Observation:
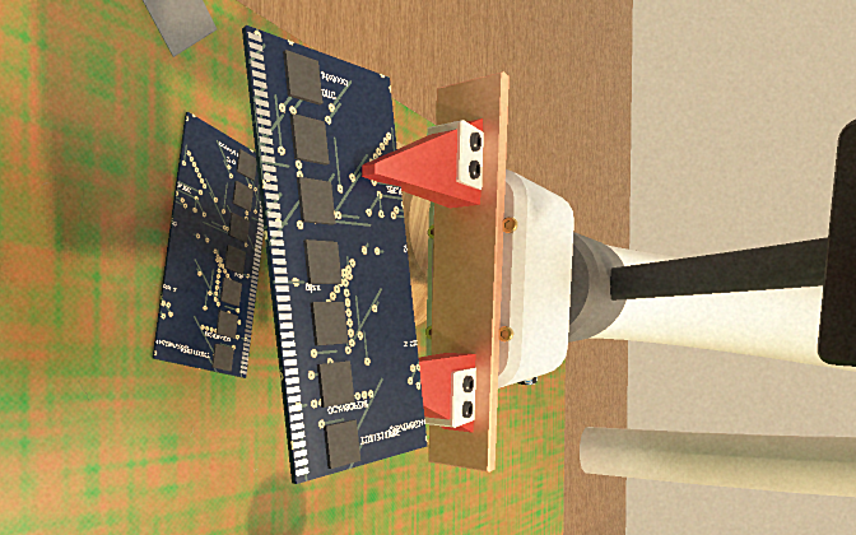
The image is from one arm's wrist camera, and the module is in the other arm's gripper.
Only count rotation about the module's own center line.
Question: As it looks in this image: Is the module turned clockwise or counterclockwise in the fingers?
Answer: Counterclockwise

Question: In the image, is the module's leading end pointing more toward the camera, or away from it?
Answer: Toward
